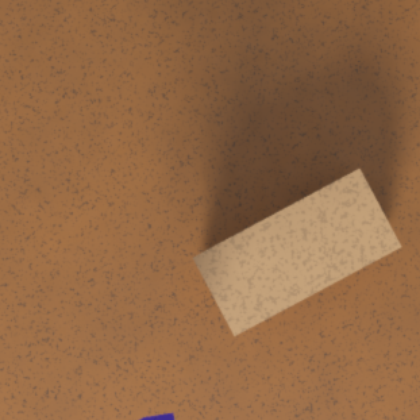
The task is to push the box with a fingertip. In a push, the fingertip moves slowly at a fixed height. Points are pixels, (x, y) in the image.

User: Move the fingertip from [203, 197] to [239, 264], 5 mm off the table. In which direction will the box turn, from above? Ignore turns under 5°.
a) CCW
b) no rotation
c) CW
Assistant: a
